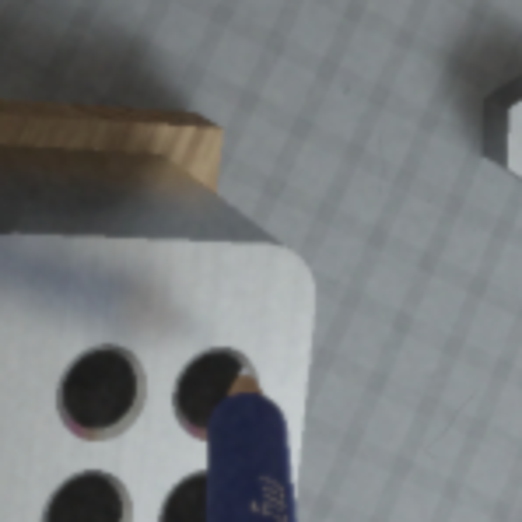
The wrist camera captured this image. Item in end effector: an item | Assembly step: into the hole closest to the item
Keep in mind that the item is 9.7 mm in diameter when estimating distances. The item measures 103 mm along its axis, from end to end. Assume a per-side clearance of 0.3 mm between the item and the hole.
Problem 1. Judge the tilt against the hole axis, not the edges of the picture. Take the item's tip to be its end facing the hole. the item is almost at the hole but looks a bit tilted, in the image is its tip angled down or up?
its tip is angled up.
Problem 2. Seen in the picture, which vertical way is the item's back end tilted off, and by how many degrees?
Down, 3.5°
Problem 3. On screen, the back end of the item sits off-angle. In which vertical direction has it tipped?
Down
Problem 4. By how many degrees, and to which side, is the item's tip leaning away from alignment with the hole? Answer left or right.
19.1 degrees, right
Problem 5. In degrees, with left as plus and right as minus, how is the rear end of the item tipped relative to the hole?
+19.1°
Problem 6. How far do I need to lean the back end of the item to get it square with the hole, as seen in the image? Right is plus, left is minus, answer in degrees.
19.1°
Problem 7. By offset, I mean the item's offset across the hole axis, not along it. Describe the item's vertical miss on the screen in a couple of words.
Too far up
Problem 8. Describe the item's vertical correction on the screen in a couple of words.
Move it down
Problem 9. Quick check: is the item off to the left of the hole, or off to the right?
It's off to the right.
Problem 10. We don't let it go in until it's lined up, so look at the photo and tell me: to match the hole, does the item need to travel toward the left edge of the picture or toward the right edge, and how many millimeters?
Toward the left edge, 2 mm
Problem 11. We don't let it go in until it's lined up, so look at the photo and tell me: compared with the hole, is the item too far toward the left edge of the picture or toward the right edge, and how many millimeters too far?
Toward the right edge, 2 mm
